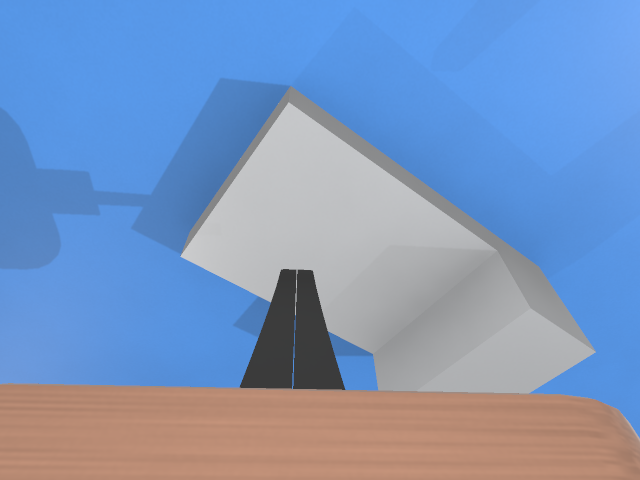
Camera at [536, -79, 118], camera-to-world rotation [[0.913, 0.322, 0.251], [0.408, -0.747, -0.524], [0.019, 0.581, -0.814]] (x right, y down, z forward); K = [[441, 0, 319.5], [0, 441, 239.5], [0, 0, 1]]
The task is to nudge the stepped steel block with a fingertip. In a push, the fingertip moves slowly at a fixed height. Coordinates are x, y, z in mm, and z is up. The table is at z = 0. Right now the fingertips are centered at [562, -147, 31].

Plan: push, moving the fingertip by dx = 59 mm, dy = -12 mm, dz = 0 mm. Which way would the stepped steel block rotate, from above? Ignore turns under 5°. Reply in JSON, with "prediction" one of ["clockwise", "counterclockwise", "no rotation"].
{"prediction": "no rotation"}

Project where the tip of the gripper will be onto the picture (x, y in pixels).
[463, 361]

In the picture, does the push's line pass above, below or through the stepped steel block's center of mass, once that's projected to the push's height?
Through it

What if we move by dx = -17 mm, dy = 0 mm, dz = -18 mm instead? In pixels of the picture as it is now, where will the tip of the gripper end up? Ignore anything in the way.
[241, 214]

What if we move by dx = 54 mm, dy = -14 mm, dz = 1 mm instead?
[444, 362]

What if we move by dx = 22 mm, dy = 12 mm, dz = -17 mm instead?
[387, 229]
